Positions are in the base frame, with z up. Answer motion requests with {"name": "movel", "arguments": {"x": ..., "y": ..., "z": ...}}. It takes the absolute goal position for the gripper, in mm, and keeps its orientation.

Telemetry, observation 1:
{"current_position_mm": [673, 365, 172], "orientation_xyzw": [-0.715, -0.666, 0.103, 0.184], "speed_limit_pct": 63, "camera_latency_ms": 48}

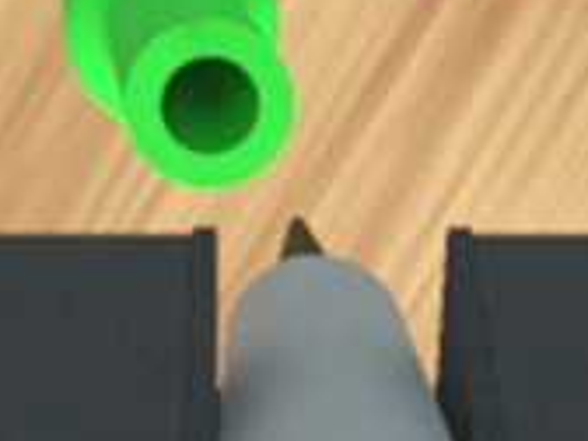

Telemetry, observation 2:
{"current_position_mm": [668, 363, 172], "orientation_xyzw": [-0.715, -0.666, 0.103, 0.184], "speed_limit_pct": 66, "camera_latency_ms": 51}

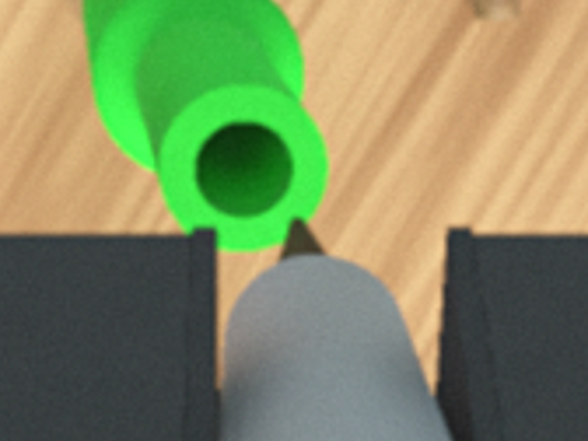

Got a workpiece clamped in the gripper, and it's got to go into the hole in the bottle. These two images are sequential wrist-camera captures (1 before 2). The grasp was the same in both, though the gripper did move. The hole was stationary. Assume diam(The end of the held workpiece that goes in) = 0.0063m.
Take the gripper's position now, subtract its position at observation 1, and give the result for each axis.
[-5, -2, 0]
